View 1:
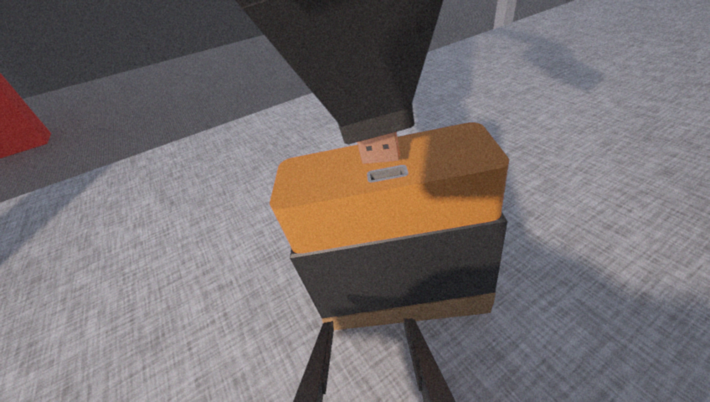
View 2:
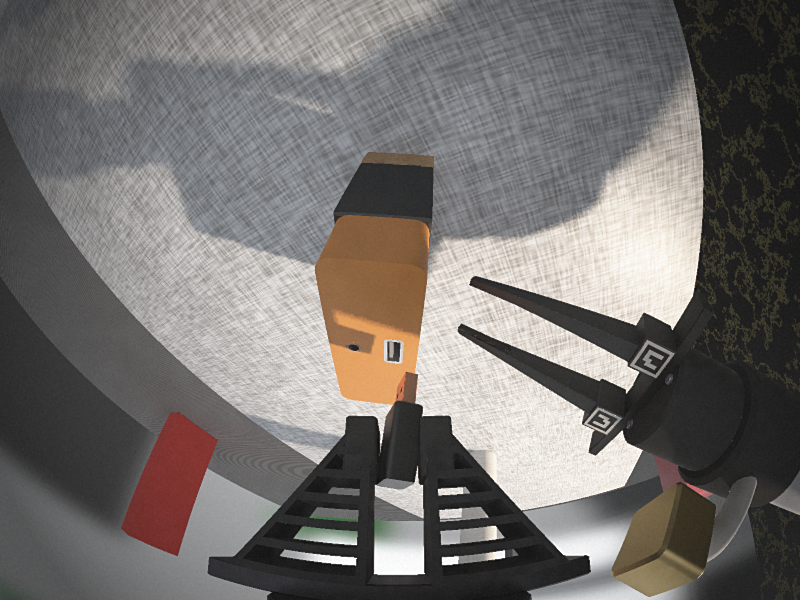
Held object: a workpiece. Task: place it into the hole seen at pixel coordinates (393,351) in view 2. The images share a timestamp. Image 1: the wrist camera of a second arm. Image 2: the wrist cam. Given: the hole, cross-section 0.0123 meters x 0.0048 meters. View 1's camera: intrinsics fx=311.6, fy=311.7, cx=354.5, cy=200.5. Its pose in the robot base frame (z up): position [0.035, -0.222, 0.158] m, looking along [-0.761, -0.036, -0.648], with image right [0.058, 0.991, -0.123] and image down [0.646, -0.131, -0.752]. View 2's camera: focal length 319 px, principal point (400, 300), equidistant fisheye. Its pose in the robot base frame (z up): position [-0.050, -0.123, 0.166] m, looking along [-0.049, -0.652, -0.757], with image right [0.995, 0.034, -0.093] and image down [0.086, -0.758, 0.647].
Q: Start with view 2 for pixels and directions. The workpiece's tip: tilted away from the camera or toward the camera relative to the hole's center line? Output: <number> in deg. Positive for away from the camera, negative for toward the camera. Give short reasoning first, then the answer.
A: Tip at (407, 380)
30 mm back along its center line: (397, 462)
If it were straight, that would be at (399, 462)
The difference has a component of 0.6 px away from the camera
At about 0.87 px/mm, that's 0.6 / 0.87 = 0.7 mm
Its tail end leans asin(0.7 / 30) = 1° that way, so its tip points toward the camera
So: -1
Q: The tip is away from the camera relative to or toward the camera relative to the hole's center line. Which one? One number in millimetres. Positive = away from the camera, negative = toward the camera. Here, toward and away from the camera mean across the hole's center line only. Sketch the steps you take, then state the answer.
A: View 2: tip at (407, 380), hole at (393, 351)
View 1: tip at (381, 158), hole at (387, 173)
Let g be the gap along the axis, d the offset away from view 2's camera, and s the offset to the right in view 2
s ≈ 6.2 mm
In view 2 it looks 9.4 mm out along the axis: 0.81 g + 0.58 d - 0.02 s = 9.4
In view 1 it looks -1.2 mm across the axis (right is positive): -1.0 d + 0.01 s = -1.2
Solving: g = 10.9 mm, d = 1.3 mm
So: 1.3
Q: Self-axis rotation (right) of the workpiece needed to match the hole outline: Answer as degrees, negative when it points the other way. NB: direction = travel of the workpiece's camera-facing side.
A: -13
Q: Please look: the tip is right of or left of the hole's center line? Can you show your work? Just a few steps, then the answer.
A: Tip at (407, 380), hole at (393, 351)
Gap along the axis ≈ 10.8 mm
Pushed straight in, it lands at (409, 355)
Its miss has a component of 16.6 px right
Scale that way ≈ 2.7 px/mm
Offset = 16.6 / 2.7 = 6.1 mm
So: right
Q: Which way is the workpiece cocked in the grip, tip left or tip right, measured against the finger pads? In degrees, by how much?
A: right, 7 degrees
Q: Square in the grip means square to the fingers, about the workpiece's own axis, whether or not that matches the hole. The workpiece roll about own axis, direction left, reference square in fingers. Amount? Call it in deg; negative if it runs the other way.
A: -14
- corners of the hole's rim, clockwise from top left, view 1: (369, 172), (403, 166), (405, 174), (371, 180)
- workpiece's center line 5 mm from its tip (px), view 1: (378, 145)
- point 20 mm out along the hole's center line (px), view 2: (387, 399)
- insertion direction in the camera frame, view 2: [0.10, -0.70, 0.71]
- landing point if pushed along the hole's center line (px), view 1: (385, 184)
